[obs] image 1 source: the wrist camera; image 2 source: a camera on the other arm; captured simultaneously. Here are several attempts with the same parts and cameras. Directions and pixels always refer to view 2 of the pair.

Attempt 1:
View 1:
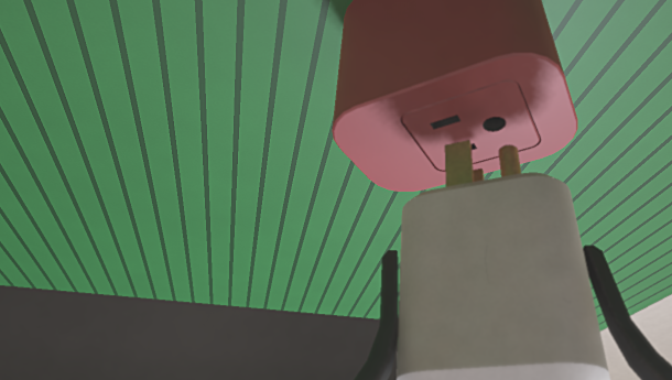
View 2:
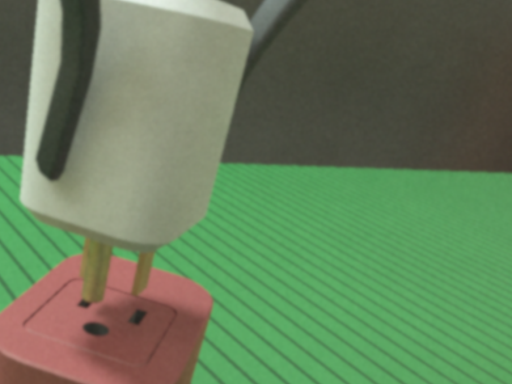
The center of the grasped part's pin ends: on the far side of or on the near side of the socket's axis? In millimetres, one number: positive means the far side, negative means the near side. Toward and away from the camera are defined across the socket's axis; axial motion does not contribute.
-1.8
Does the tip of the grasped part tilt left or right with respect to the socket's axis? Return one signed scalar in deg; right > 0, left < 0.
0
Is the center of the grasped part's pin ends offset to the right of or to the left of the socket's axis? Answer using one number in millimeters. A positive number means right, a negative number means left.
-1.3
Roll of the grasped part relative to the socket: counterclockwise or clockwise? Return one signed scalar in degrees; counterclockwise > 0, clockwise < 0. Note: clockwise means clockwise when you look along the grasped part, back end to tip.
-5
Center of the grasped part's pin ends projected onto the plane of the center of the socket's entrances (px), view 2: (98, 320)

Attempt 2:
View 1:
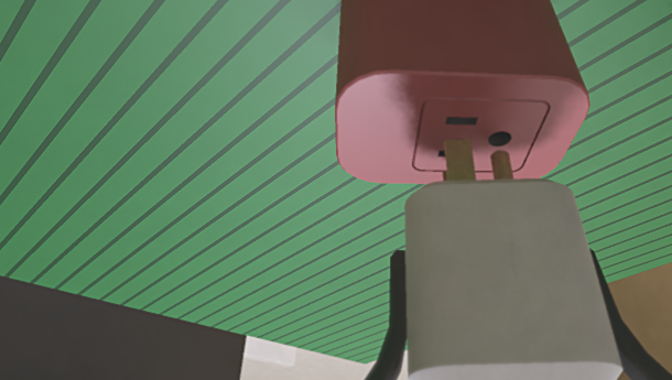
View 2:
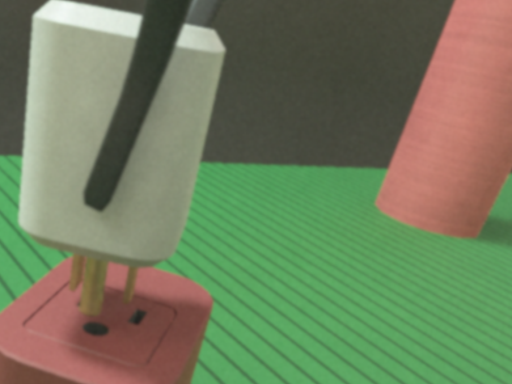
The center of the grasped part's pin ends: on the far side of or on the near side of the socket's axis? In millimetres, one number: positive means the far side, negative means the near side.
0.8
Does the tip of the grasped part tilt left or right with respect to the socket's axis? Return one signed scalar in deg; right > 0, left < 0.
1
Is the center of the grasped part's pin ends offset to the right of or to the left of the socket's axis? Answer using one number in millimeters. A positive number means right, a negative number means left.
-2.6
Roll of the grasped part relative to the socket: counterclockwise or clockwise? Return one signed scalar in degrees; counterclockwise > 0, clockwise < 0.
7
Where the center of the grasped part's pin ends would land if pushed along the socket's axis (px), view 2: (94, 314)

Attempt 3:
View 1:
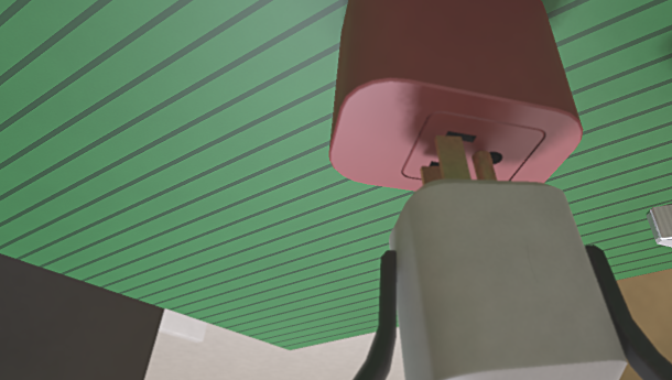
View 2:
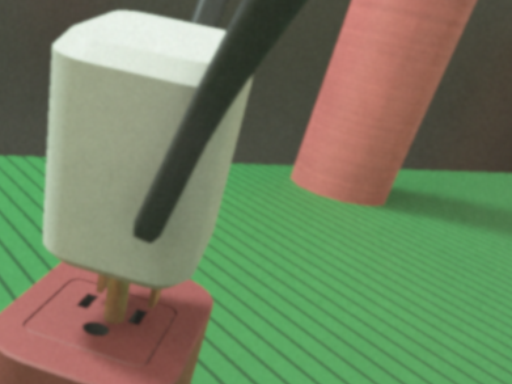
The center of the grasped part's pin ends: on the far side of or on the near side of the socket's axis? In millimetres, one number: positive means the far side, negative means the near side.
3.5
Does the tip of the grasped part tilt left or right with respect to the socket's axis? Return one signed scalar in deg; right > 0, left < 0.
2
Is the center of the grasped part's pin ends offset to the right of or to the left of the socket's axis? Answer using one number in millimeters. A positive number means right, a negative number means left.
3.3
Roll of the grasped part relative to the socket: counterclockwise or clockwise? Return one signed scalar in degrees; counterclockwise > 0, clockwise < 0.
2
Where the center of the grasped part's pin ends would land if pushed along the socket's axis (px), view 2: (120, 313)

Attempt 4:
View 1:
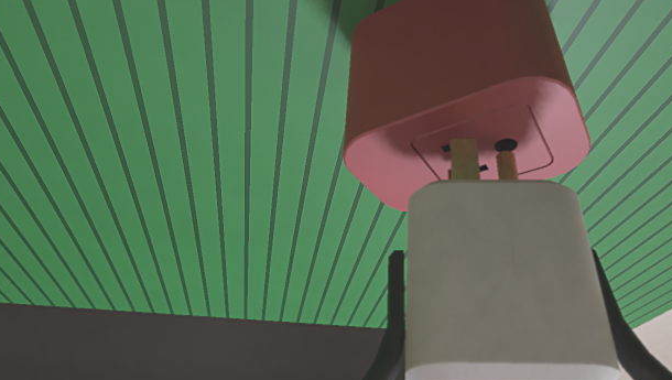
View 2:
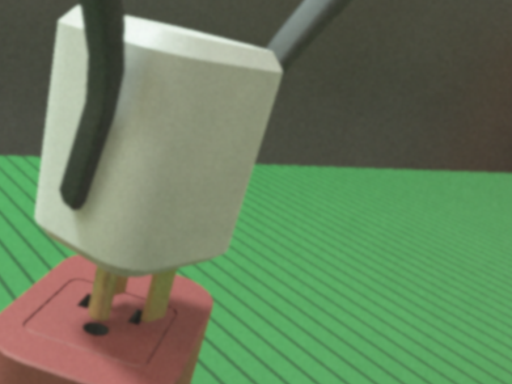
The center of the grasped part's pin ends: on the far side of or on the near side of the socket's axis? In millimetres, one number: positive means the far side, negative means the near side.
-0.6
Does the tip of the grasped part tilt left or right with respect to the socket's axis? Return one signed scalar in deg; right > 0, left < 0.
-1
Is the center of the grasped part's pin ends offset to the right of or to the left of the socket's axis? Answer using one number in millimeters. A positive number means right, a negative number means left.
2.5
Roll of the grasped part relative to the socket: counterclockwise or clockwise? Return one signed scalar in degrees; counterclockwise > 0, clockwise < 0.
-26
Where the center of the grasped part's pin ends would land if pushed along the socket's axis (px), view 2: (115, 321)

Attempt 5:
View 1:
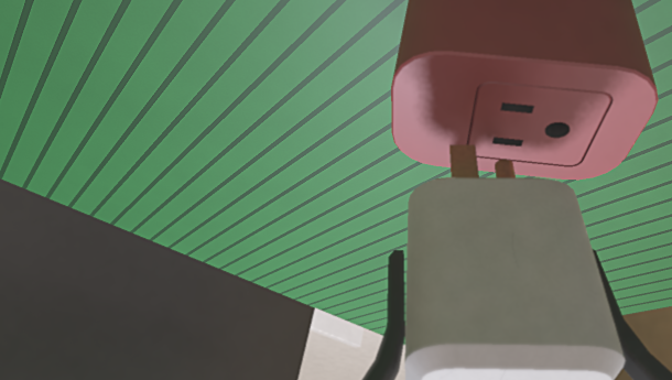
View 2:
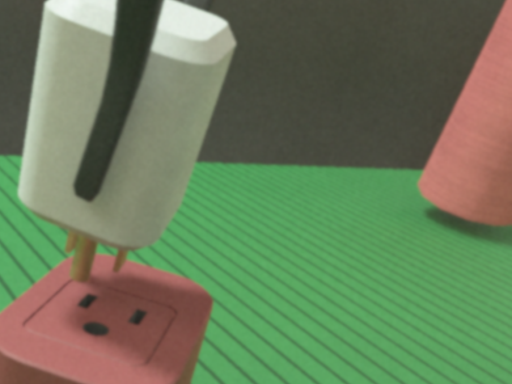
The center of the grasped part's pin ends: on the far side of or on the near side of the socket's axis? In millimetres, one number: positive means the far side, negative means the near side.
13.8
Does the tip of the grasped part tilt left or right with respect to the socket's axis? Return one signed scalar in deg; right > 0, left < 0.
-5
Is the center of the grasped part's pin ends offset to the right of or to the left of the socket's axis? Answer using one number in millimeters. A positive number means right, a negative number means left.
-5.9
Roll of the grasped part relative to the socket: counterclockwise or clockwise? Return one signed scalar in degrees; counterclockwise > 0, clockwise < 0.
2
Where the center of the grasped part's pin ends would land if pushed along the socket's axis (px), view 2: (84, 286)
